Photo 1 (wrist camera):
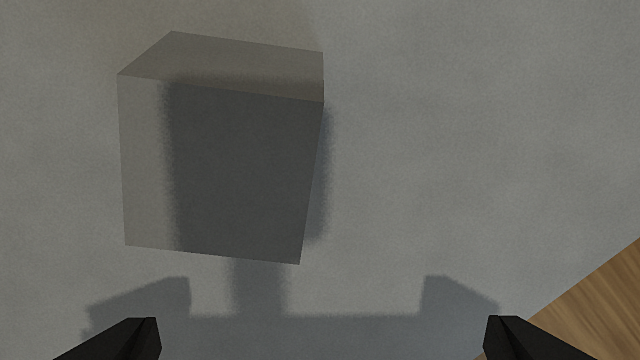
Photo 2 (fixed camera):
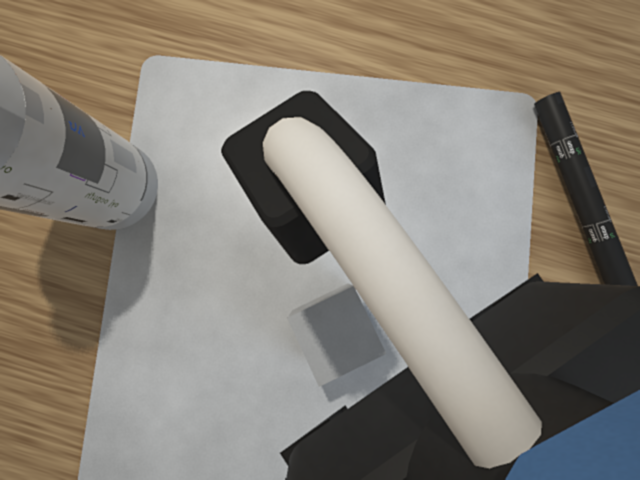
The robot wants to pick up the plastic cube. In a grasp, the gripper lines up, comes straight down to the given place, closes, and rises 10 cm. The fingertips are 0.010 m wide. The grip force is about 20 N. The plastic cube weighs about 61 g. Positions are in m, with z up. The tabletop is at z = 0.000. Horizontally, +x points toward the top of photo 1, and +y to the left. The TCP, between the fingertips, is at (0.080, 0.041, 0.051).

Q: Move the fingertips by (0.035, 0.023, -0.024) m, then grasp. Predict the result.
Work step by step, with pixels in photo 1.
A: Open fingertips: (72, 150) and (383, 148)
Their height above the table: 0.026 m
Way in: clear.
The fingers overlap it by 0.015 m from their tips.
Width at the pads: 0.042 m
Once gripped, the pads press on it about 10° from head-on.
Weight: about 61 g
Center of mass: (231, 141), 0.001 m horizontally from the middle of where it's gripped
The pads can hold that.
Answer: It's held firmly, and lifts cleanly.

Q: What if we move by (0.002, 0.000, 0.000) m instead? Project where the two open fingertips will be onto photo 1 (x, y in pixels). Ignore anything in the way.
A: (158, 324) and (486, 322)

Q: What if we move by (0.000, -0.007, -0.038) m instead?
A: (220, 236) and (472, 234)
